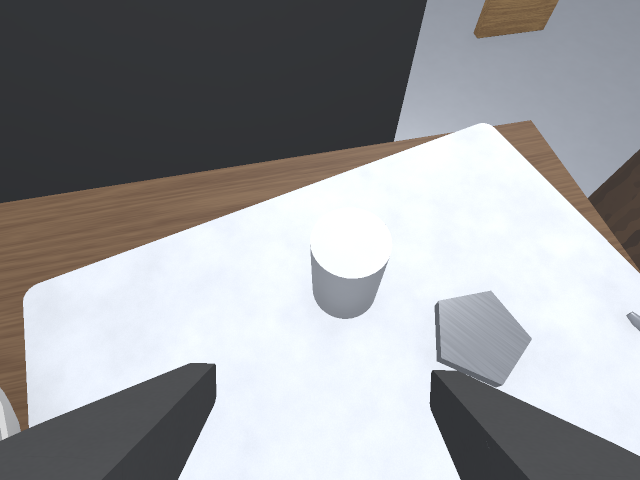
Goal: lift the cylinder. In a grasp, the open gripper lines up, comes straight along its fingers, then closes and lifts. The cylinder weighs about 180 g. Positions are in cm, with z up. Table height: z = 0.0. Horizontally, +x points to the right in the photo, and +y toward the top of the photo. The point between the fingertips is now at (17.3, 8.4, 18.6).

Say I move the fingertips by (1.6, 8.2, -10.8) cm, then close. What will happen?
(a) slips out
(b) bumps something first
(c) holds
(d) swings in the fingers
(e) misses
a

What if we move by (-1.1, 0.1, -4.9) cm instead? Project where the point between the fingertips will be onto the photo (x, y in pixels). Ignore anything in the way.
(293, 401)

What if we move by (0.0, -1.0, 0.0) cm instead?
(322, 424)

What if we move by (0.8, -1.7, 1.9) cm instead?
(362, 461)

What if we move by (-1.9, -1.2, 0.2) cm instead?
(249, 435)

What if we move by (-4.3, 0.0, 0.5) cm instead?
(158, 381)

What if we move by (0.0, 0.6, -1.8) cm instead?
(322, 374)

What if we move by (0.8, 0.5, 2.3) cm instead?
(358, 345)

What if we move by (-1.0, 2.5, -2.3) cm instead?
(293, 321)
